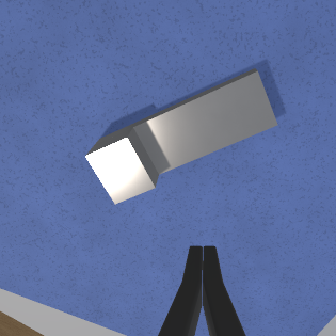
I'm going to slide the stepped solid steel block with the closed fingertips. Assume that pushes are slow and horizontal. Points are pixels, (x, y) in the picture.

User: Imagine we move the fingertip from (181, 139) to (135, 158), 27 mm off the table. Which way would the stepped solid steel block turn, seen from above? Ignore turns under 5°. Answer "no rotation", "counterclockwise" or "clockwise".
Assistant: no rotation
